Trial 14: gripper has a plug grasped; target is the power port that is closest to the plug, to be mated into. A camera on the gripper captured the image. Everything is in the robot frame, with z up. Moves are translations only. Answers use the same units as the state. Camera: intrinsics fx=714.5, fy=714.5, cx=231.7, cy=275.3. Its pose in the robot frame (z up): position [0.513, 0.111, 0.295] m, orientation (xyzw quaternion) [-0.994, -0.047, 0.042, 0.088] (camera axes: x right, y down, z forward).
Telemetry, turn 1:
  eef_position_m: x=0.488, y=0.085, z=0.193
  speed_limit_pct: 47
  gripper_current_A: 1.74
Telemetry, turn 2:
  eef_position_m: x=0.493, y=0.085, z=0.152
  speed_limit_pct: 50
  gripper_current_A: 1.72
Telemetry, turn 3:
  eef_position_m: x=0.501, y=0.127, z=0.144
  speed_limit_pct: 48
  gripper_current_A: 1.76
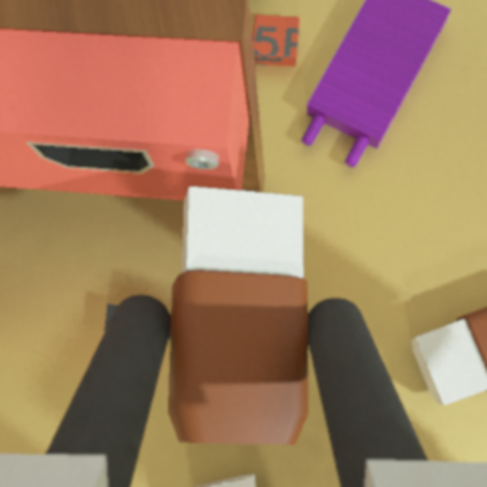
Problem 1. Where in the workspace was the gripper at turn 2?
x=0.493, y=0.085, z=0.152
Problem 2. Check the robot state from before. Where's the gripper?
x=0.501, y=0.127, z=0.144
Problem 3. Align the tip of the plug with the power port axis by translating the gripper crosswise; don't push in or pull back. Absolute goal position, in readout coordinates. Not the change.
x=0.468, y=0.127, z=0.144
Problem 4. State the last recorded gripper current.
1.76 A
